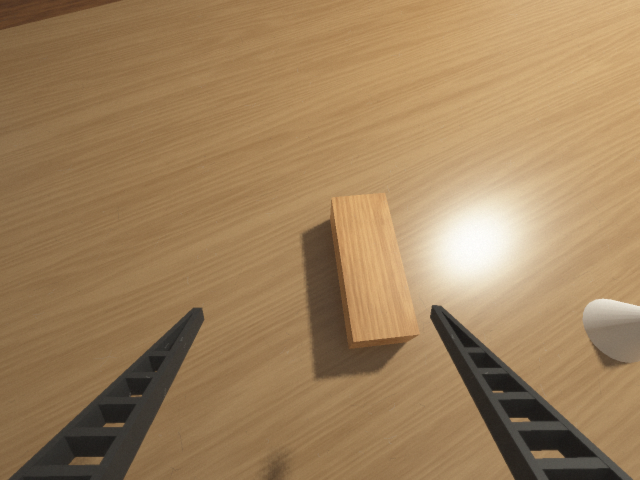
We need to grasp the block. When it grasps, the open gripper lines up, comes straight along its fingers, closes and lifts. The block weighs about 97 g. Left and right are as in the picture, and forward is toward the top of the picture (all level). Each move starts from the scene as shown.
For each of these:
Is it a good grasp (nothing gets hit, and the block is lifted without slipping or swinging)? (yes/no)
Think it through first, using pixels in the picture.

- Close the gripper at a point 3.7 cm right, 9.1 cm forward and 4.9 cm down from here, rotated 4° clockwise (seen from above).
Open fingertips: (298, 199) and (440, 206)
Their height above the table: 5.0 cm
Way in: clear.
Between the pads: nothing. They close 1.9 cm to the side of it.
Answer: no

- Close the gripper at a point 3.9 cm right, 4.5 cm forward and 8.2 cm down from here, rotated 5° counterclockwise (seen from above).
Open fingertips: (301, 285) and (436, 272)
Their height above the table: 1.7 cm
Way in: clear.
The fingers overlap it by 3.0 cm from their tips.
Width at the pads: 4.3 cm
Once gripped, the pads press on it head-on.
Weight: about 97 g
Center of mass: (367, 267)
The pads can hold that.
Answer: yes

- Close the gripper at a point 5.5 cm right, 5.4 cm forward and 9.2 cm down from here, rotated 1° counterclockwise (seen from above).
Open fingertips: (322, 273) and (450, 271)
Their height above the table: 0.7 cm
Way in: clear.
The fingers overlap it by 4.5 cm from their tips.
Width at the pads: 4.6 cm
Once gripped, the pads press on it head-on.
Weight: about 97 g
Center of mass: (367, 267)
The pads can hold that.
Answer: yes

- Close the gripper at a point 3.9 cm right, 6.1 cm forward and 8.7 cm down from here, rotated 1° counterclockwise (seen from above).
Open fingertips: (302, 263) and (432, 261)
Their height above the table: 1.2 cm
Way in: clear.
The fingers overlap it by 3.8 cm from their tips.
Width at the pads: 4.6 cm
Once gripped, the pads press on it head-on.
Weight: about 97 g
Center of mass: (367, 267)
The pads can hold that.
Answer: yes

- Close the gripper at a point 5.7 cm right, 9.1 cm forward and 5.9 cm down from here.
Open fingertips: (324, 211) and (460, 210)
Their height above the table: 4.0 cm
Way in: clear.
Between the pads: nothing. They close 0.6 cm to the side of it.
Answer: no

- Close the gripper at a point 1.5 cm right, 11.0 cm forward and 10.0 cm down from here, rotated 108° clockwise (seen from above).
Open fingertips: (318, 268) and (349, 174)
Their height above the table: -0.1 cm
Way in: a finger hits the table at (310, 265).
Answer: no

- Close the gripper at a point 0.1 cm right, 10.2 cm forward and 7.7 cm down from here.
Open fingertips: (257, 210) and (381, 210)
Their height above the table: 2.2 cm
Way in: a finger hits the block at (386, 222).
Answer: no
